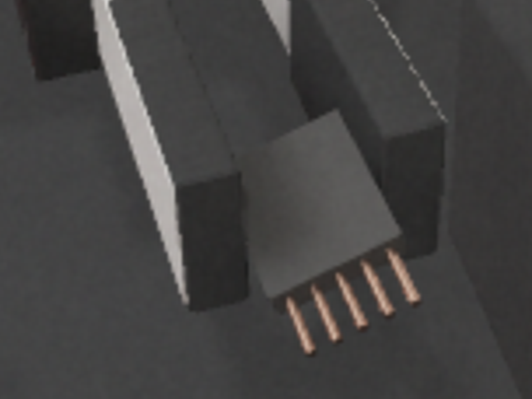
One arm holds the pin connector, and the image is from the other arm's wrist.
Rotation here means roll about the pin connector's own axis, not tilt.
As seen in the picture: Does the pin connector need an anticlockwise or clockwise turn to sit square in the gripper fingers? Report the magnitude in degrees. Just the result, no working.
18.7 degrees clockwise
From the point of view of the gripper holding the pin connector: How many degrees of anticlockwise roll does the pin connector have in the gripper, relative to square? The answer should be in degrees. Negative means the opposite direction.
-18.7
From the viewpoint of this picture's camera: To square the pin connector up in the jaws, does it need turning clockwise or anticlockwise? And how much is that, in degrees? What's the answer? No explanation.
18.7 degrees clockwise
